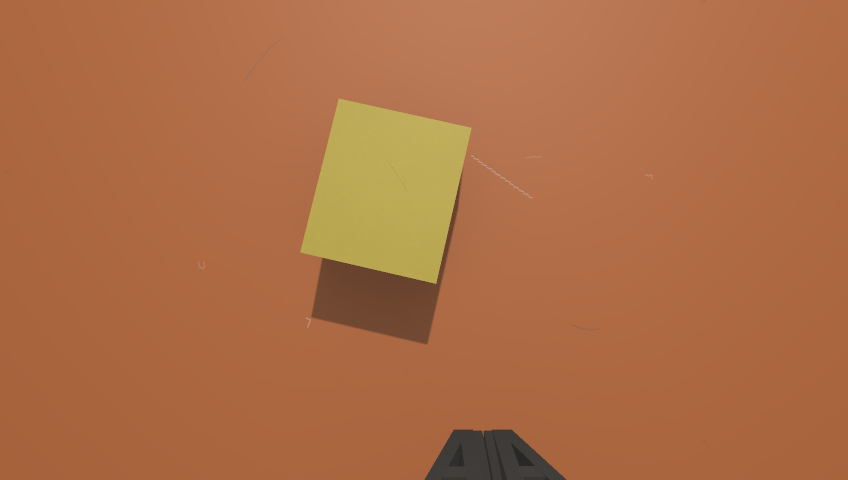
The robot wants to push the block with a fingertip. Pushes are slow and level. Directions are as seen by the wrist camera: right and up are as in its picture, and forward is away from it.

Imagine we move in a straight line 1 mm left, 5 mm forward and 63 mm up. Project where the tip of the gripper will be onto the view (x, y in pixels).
(473, 131)

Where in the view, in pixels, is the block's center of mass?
(390, 198)

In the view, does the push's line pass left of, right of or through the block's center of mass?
Right of it

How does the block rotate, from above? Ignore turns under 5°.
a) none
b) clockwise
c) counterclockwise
c
